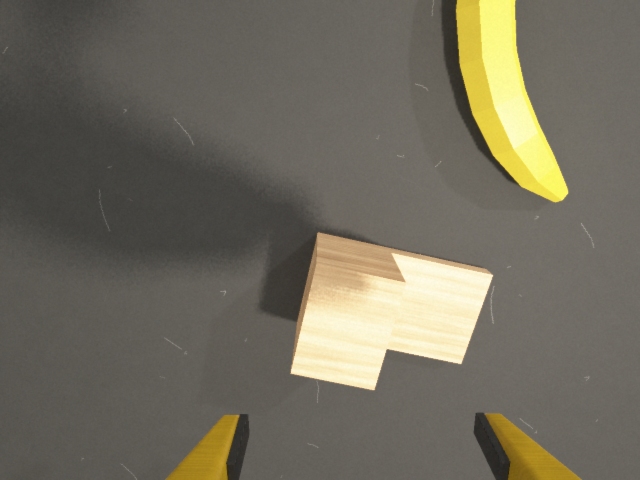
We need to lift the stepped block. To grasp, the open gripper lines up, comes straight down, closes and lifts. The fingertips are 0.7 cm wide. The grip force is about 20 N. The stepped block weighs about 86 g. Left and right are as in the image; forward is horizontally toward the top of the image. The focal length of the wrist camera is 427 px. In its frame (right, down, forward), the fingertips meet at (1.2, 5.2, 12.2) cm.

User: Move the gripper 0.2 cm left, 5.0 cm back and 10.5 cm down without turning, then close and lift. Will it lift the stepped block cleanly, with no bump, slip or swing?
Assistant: No

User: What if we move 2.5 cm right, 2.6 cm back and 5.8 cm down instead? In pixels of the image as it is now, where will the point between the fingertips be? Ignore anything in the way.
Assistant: (405, 381)

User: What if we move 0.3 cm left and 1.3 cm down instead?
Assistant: (349, 394)

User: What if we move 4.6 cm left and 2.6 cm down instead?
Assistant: (221, 370)
